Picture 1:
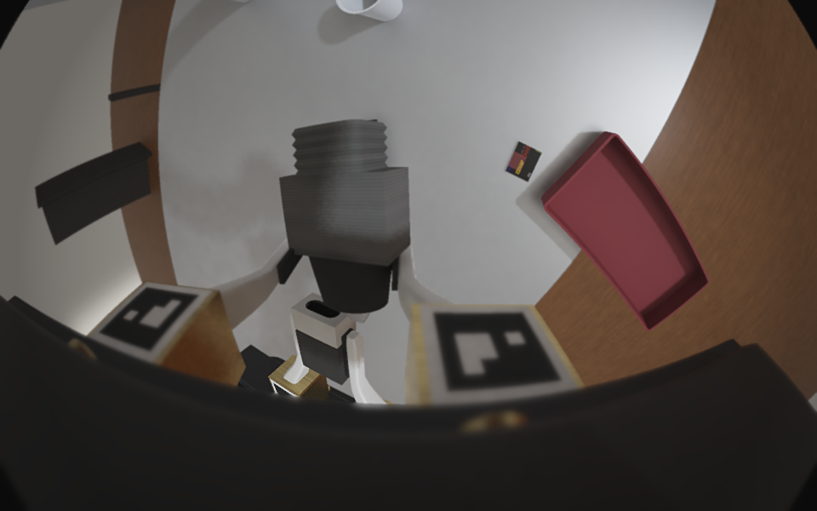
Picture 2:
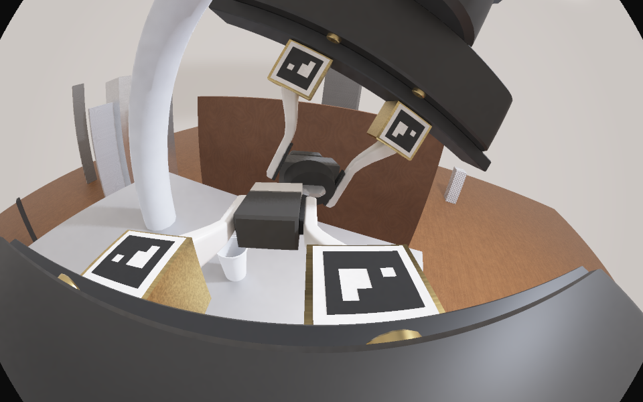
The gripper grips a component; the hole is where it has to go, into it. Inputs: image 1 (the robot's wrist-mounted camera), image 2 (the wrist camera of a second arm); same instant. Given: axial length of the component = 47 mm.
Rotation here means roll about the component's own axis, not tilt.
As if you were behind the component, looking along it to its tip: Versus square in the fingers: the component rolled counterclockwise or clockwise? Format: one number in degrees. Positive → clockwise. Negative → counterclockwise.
22
